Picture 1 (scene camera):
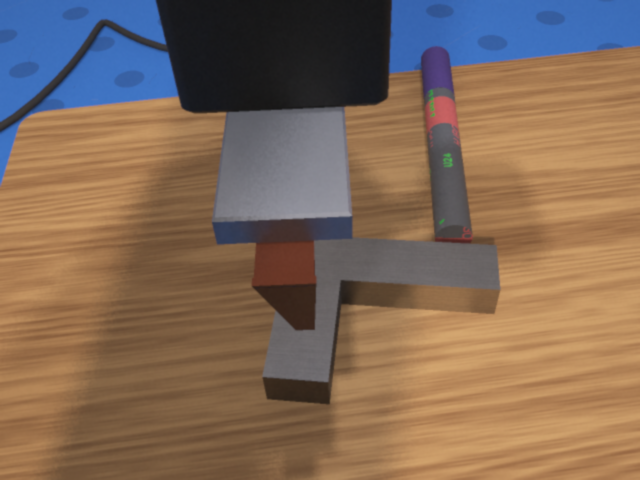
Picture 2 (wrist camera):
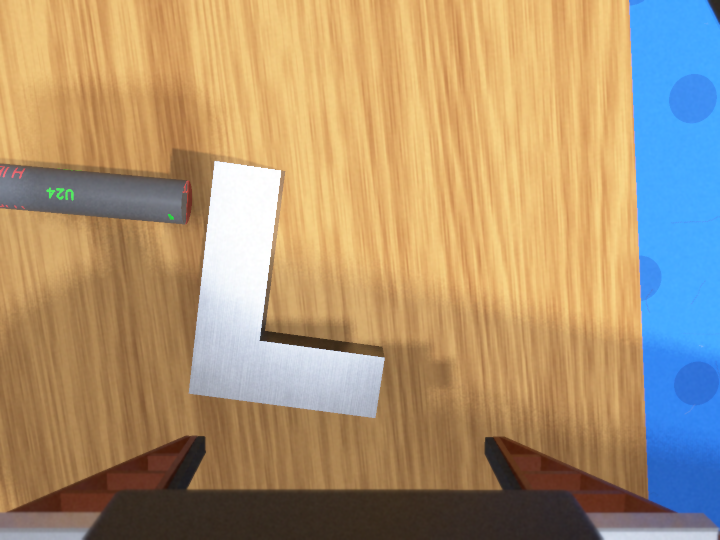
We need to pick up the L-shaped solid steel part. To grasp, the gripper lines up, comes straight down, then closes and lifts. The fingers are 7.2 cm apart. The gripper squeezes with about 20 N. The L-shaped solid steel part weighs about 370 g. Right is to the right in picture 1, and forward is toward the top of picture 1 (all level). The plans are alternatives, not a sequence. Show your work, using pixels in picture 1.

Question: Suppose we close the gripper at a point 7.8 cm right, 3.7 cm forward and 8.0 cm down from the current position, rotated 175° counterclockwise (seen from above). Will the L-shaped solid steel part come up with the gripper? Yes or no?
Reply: Open fingertips: [521, 355] and [498, 217]
Their height above the table: 0.5 cm
Way in: clear.
Between the pads: nothing. They close 0.3 cm to the side of it.
Answer: No

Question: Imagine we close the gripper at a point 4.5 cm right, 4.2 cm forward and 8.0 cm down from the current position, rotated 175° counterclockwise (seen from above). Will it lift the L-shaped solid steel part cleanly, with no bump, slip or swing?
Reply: Open fingertips: [431, 347] and [423, 211]
Their height above the table: 0.6 cm
Way in: clear.
The fingers overlap it by 1.0 cm from their tips.
Width at the pads: 2.2 cm
Once gripped, the pads press on it head-on.
Weight: about 370 g
Center of mass: [361, 294], 2.8 cm horizontally from the middle of where it's gripped
The pads can hold that.
Answer: Yes.

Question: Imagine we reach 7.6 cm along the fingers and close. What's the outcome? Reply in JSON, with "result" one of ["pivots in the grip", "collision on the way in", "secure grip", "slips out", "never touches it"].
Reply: Open fingertips: [316, 281] and [319, 450]
Their height above the table: 1.0 cm
Way in: a finger hits the L-shaped solid steel part at [310, 268].
Answer: {"result": "collision on the way in"}

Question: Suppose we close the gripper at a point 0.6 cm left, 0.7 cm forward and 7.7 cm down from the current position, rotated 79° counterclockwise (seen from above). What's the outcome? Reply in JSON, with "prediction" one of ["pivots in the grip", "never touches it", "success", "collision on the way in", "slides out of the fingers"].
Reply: Open fingertips: [208, 331] and [396, 355]
Their height above the table: 0.9 cm
Way in: clear.
The fingers overlap it by 0.7 cm from their tips.
Width at the pads: 2.2 cm
Once gripped, the pads press on it head-on.
Weight: about 370 g
Center of mass: [361, 294], 3.2 cm horizontally from the middle of where it's gripped
The pads can hold that.
Answer: {"prediction": "success"}
